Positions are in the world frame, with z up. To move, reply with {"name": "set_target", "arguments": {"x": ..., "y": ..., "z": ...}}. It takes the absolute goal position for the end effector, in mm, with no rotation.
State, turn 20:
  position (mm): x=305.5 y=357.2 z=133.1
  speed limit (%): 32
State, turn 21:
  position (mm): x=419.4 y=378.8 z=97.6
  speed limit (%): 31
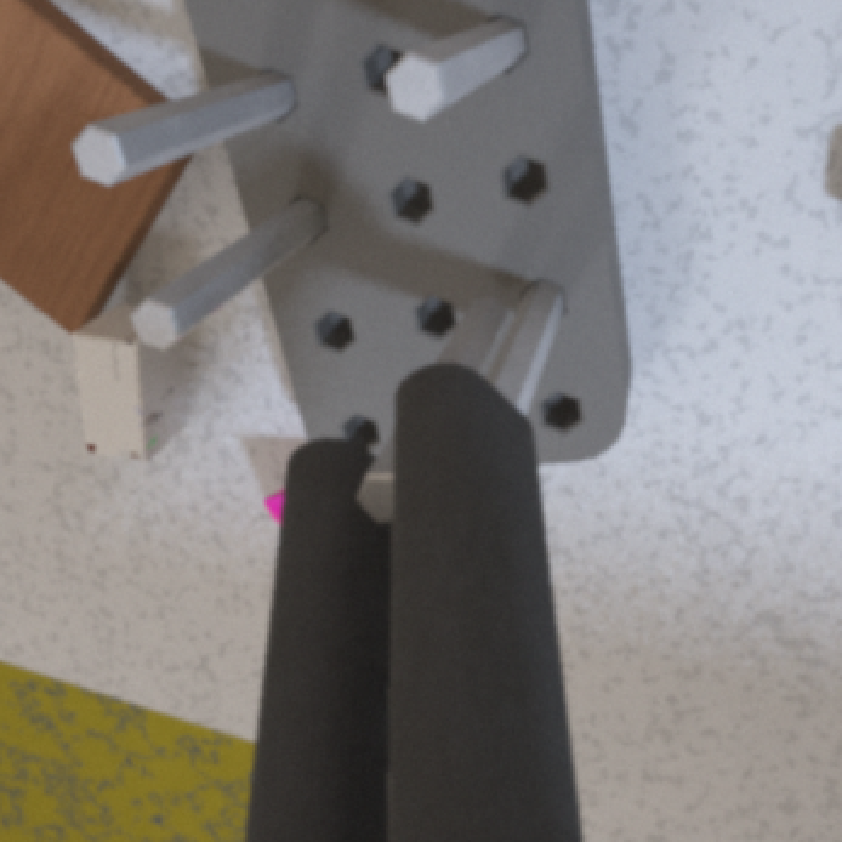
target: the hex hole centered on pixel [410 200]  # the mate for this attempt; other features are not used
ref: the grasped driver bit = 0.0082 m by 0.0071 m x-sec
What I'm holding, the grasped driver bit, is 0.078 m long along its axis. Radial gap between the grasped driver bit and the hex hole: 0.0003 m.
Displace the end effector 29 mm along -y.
{"name": "set_target", "arguments": {"x": 419.4, "y": 349.8, "z": 97.6}}
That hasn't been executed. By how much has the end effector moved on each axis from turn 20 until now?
x=113.9 y=21.6 z=-35.5
